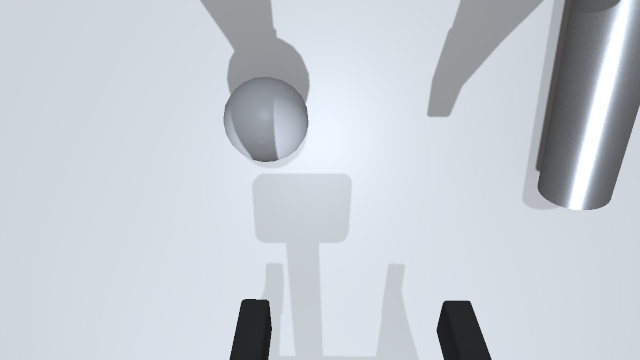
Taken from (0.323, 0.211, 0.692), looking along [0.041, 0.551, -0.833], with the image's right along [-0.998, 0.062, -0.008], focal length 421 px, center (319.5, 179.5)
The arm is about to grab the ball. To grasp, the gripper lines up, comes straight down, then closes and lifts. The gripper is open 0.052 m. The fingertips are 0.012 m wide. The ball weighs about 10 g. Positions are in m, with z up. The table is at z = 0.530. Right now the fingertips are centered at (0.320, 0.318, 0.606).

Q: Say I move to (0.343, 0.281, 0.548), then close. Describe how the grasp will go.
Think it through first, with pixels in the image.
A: Open fingertips: (213, 126) and (351, 127)
Their height above the table: 0.018 m
Way in: clear.
The fingers overlap it by 0.013 m from their tips.
Width at the pads: 0.030 m
Once gripped, the pads press on it about 10° from head-on.
Weight: about 10 g
Center of mass: (266, 119), 0.002 m horizontally from the middle of where it's gripped
The pads can hold that.
Answer: It's held firmly, and lifts cleanly.

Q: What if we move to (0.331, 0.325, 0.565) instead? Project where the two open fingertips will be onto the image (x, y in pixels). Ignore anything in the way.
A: (257, 243) and (386, 243)

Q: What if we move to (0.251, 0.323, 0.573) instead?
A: (462, 244) and (601, 245)
